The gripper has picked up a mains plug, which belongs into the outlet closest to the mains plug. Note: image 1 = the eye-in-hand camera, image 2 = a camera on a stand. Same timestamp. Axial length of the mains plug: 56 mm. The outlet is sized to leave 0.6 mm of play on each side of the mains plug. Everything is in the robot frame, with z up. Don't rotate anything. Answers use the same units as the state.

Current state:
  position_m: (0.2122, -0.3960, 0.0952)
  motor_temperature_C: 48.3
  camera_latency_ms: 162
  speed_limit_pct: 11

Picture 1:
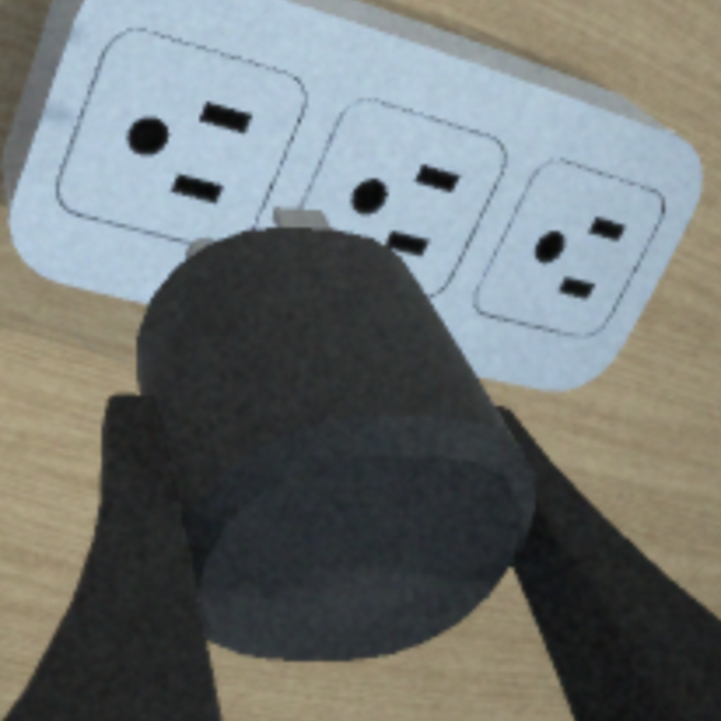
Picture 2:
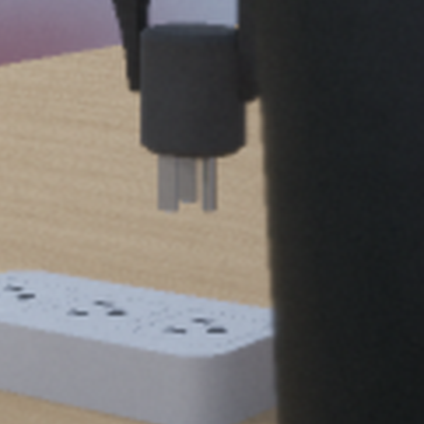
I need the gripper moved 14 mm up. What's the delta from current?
(0.0000, 0.0000, 0.0140)
